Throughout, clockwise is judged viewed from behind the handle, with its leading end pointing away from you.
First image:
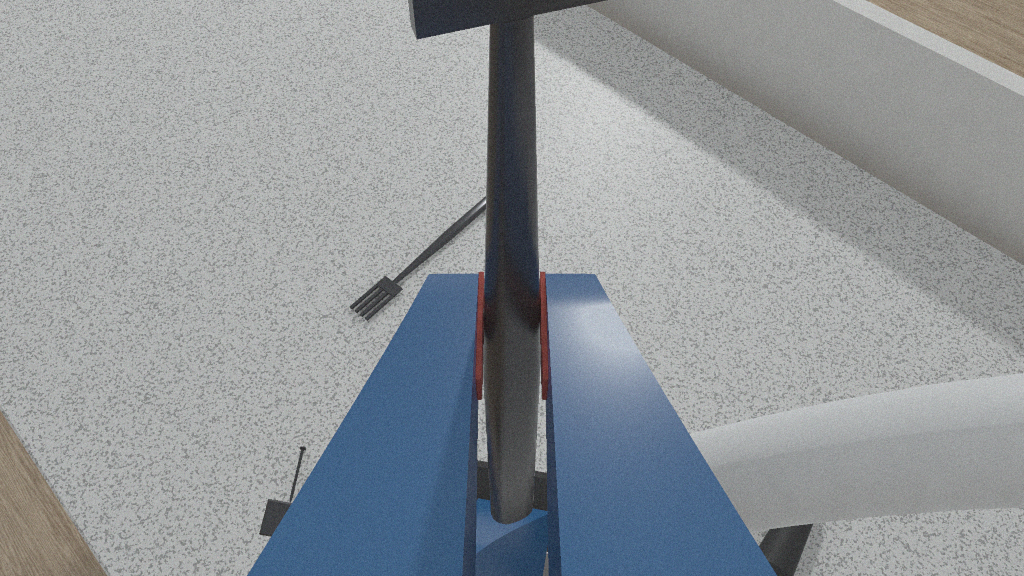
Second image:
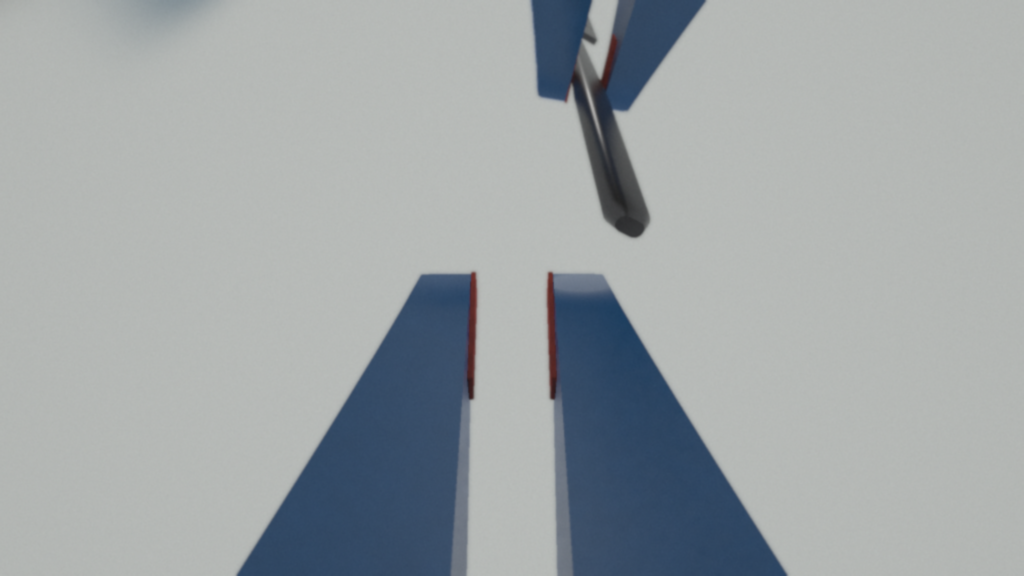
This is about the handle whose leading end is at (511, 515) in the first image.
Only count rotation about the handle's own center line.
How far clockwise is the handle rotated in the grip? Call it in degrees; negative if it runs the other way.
-19
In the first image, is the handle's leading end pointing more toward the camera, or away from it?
away
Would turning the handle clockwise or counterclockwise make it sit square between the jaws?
clockwise
